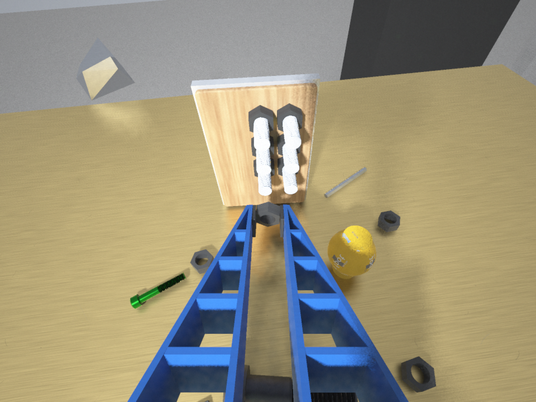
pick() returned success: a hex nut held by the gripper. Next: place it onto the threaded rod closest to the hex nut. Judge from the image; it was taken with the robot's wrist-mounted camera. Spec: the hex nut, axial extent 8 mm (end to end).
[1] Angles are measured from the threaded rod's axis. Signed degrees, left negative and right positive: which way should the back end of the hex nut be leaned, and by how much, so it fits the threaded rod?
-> +6°

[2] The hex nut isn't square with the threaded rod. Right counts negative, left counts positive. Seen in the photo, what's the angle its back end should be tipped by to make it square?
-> -6°

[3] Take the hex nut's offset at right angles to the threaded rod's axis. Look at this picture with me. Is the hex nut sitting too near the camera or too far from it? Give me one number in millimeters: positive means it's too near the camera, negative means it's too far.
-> -1.9 mm

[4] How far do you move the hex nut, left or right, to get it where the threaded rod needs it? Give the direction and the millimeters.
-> 1.5 mm left

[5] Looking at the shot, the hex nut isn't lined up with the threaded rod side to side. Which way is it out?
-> Right

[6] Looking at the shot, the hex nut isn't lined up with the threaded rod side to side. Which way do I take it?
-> Left
